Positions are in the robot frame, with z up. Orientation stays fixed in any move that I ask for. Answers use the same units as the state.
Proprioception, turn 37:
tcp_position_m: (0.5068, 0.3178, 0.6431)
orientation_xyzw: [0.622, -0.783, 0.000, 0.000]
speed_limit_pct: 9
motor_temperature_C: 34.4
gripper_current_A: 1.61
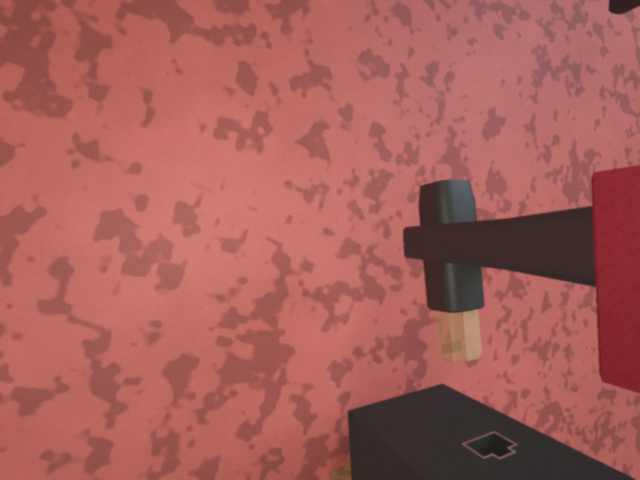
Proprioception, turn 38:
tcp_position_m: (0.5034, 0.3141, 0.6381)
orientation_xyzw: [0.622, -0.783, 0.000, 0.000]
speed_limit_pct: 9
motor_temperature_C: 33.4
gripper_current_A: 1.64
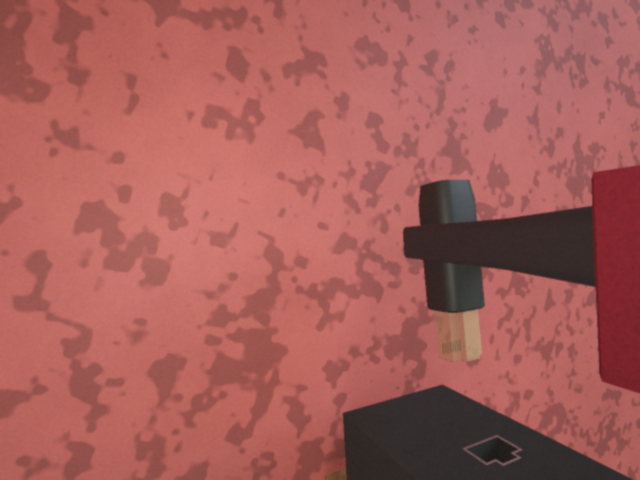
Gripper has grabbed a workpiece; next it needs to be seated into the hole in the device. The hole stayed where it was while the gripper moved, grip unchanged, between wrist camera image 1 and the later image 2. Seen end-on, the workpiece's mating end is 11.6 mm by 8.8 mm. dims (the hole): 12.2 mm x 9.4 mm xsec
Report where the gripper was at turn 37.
(0.5068, 0.3178, 0.6431)
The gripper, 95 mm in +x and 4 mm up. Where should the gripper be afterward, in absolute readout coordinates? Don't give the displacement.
(0.5984, 0.3141, 0.6421)
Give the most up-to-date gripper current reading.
1.64 A
